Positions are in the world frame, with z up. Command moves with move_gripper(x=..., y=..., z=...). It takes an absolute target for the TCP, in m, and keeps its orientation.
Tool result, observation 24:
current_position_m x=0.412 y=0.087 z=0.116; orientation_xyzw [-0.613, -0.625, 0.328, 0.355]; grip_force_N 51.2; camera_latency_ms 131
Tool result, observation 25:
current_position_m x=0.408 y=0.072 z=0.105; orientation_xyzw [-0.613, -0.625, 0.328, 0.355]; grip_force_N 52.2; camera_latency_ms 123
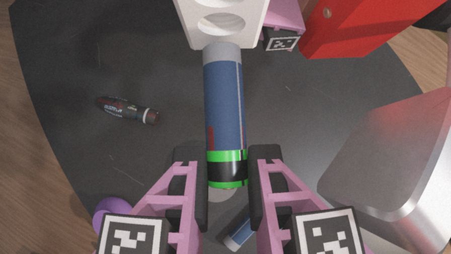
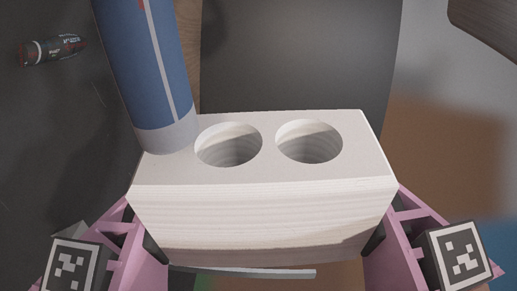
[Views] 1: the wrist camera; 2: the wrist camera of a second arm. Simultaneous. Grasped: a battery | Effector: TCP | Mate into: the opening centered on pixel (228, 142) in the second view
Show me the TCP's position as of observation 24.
x=0.412 y=0.087 z=0.116
